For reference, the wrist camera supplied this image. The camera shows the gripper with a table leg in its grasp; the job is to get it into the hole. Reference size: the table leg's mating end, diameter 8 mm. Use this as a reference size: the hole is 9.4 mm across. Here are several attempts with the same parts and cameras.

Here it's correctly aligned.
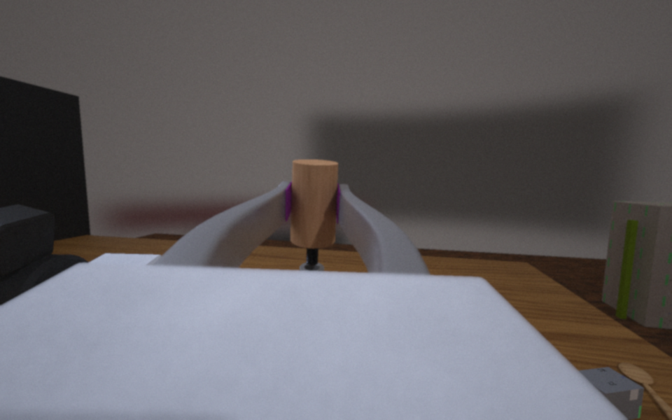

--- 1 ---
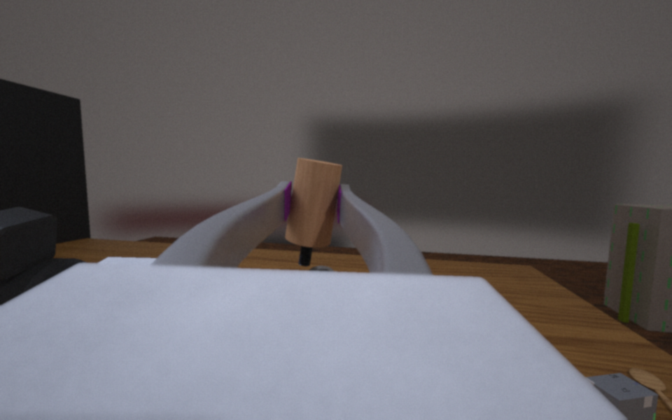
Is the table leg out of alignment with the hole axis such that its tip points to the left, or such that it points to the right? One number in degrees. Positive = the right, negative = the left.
-7

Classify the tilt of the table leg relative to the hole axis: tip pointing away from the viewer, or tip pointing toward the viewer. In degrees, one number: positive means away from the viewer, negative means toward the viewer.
-4

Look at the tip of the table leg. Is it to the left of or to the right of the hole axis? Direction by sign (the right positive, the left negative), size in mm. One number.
-11

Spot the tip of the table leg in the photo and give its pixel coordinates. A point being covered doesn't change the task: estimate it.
x=304, y=264

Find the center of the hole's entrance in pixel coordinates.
x=321, y=271

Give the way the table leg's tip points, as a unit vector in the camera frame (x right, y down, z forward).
[-0.17, 0.97, 0.18]

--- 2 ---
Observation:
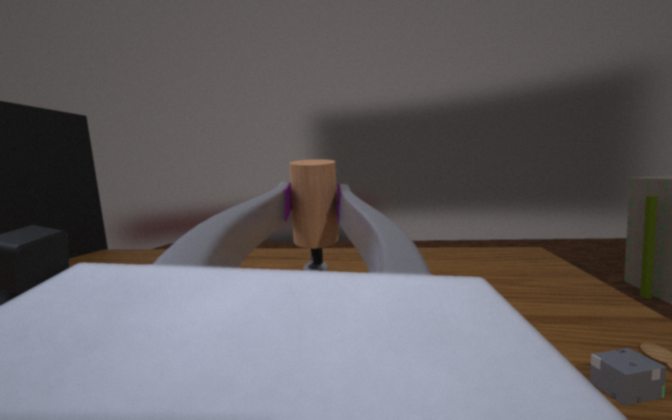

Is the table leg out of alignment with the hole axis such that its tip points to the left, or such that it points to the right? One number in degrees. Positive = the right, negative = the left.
0

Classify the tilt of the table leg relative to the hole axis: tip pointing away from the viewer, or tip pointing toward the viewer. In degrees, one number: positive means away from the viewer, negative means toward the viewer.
0

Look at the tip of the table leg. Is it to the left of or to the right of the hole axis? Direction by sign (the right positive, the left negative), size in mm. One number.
1

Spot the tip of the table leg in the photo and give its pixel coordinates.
x=317, y=263

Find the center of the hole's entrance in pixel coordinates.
x=315, y=266

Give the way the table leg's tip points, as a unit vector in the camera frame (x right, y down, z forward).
[0.02, 0.96, 0.28]

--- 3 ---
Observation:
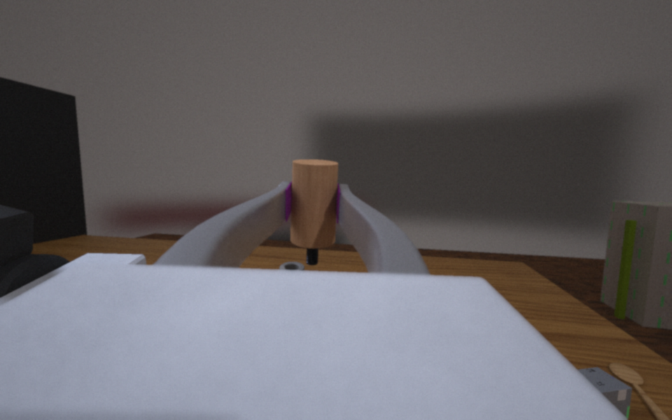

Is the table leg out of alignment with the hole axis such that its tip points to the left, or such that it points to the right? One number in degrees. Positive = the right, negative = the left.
0

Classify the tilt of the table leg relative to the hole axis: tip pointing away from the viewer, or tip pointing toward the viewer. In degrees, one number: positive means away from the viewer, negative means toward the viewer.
0

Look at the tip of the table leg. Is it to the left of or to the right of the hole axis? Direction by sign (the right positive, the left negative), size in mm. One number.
13

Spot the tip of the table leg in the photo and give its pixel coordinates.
x=312, y=263

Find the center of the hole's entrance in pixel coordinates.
x=292, y=266

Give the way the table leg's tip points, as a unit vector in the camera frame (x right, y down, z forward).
[-0.05, 0.96, 0.27]

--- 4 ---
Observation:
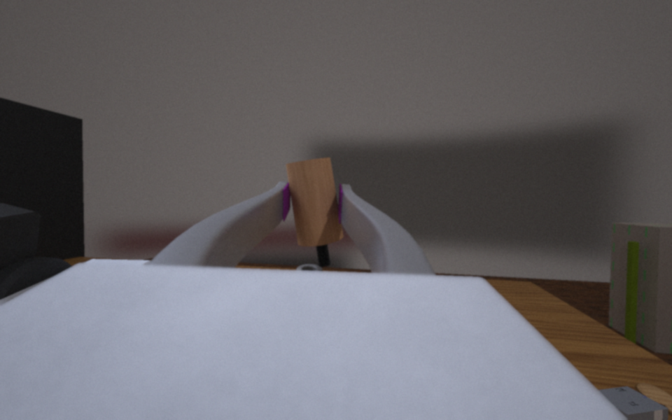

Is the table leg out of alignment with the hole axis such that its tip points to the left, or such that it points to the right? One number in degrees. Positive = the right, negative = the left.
11

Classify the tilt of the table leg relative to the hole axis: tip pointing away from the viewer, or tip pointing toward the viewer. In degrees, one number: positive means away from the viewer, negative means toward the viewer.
-4

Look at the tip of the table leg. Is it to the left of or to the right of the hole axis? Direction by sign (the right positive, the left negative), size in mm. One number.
9

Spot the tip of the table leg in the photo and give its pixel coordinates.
x=324, y=265

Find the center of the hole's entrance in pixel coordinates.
x=309, y=268

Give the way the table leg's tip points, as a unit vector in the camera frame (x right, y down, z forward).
[0.15, 0.98, 0.13]
